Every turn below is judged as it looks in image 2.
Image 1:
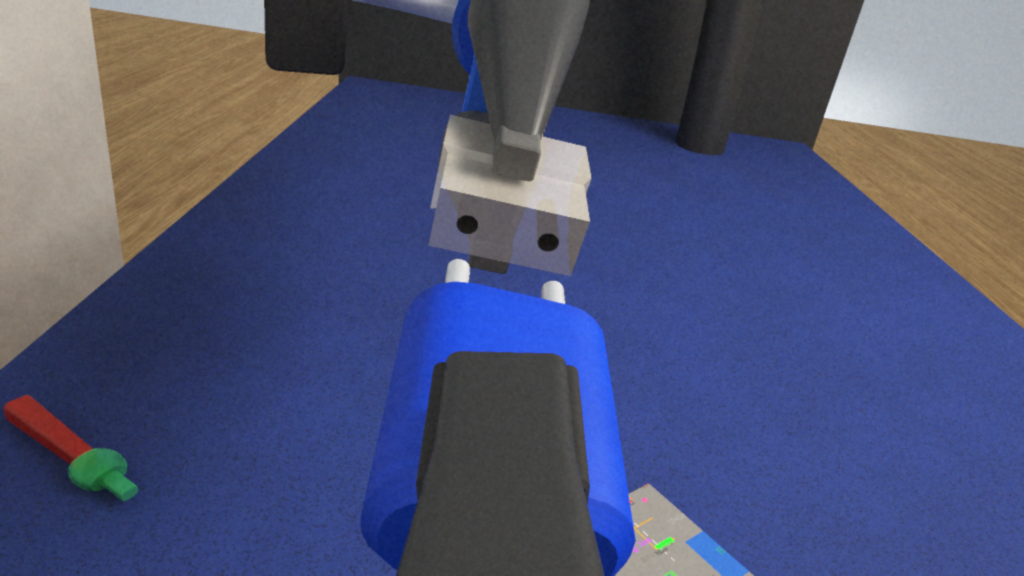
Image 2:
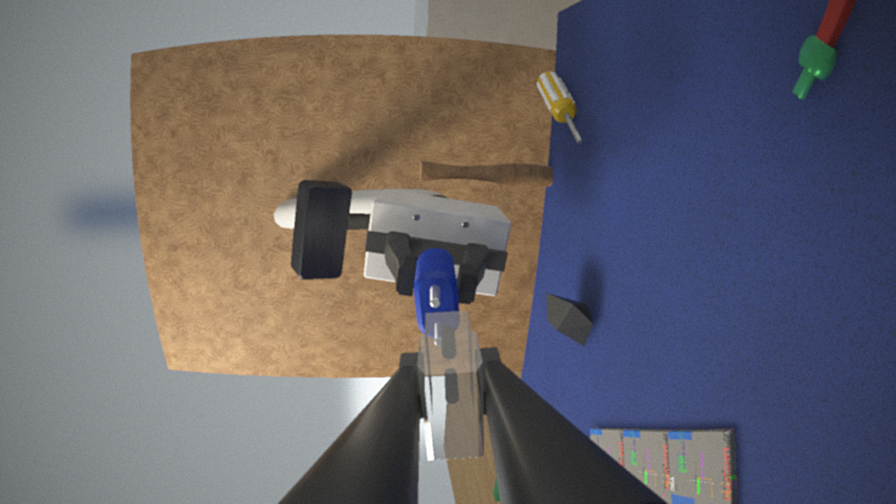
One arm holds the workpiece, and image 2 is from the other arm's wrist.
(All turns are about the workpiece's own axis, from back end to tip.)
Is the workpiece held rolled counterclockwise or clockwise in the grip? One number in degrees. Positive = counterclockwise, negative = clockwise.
14
